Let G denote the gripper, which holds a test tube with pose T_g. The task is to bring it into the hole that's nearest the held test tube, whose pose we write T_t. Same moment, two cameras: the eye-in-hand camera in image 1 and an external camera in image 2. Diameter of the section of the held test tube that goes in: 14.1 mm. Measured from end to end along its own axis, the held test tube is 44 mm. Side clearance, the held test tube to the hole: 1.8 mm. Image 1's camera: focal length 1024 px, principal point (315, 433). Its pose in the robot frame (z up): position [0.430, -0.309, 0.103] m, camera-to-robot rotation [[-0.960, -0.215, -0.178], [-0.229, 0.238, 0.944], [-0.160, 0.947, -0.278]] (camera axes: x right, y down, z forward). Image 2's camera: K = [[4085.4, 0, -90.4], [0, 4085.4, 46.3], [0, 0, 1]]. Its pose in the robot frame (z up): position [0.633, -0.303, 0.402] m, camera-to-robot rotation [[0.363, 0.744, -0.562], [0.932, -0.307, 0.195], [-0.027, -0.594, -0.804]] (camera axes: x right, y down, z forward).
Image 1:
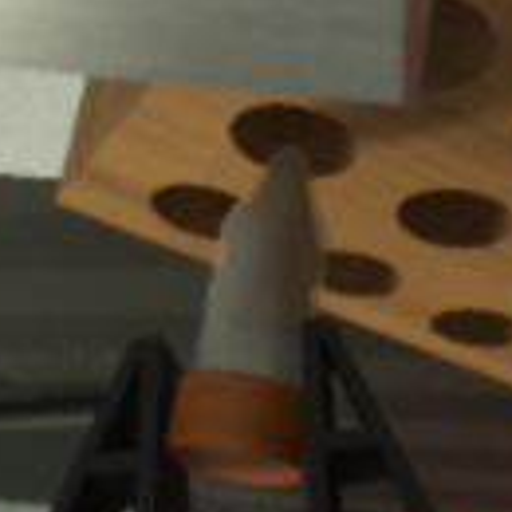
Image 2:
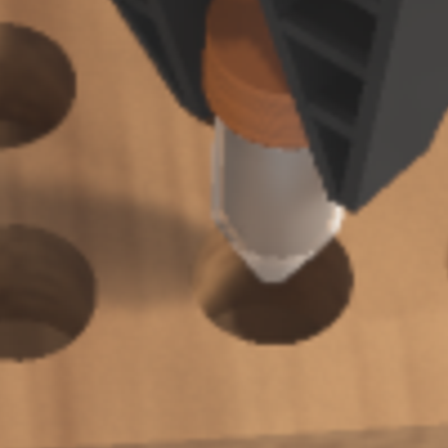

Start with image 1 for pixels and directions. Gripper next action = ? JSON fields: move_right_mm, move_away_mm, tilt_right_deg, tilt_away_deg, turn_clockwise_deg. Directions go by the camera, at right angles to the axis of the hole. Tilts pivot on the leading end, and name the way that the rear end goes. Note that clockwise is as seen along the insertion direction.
{"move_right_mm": 0.0, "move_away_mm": 0.0, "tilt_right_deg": 0, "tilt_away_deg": 0, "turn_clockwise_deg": 0}
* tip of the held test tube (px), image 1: (292, 152)
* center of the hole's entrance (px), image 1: (293, 142)
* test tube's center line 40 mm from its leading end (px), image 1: (238, 434)
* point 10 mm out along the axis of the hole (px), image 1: (281, 208)
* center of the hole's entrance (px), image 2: (271, 276)
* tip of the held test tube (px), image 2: (272, 269)
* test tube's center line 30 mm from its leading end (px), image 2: (284, 108)
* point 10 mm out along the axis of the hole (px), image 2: (275, 225)
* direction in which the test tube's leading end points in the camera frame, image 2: [0.03, 0.59, 0.80]
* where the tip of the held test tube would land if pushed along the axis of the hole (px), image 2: (271, 276)
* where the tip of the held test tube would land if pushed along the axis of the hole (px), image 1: (293, 142)
